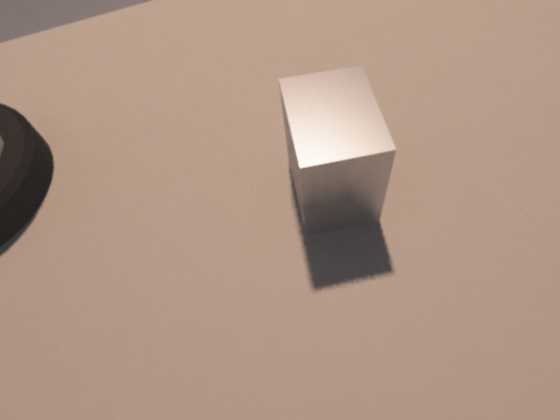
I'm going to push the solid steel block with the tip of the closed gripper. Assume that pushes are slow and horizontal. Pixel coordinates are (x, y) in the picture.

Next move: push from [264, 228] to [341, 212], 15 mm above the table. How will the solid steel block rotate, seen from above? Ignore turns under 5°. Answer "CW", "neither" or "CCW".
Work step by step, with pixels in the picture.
In the picture, it goes mostly right.
The center of mass is at [332, 154]. Projected to the push's height, it's at [332, 170].
The push's line passes below the center of mass.
Pushing right, below the center of mass, turns it counterclockwise.
Answer: CCW
